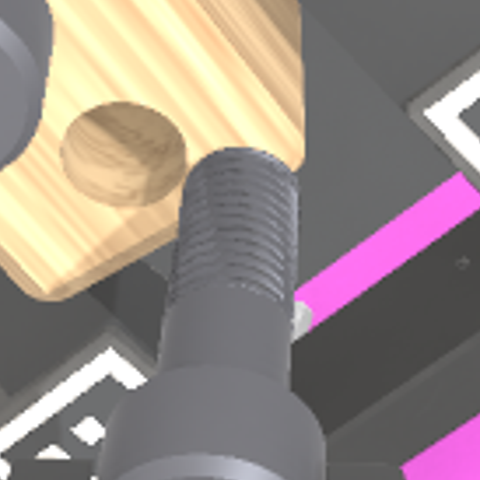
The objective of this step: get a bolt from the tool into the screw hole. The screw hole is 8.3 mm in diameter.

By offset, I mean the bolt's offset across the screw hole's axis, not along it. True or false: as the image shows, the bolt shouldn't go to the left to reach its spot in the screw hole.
False
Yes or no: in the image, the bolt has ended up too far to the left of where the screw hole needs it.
No
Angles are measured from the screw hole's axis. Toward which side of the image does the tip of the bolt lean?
Right
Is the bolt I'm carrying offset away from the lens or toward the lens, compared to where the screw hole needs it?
It's offset away from the lens.
